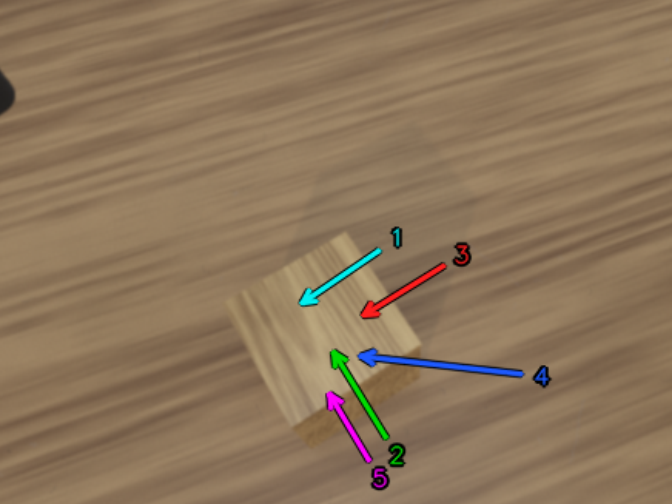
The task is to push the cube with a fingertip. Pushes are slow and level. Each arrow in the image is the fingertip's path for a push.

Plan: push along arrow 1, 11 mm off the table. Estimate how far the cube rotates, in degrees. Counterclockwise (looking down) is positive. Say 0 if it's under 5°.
38
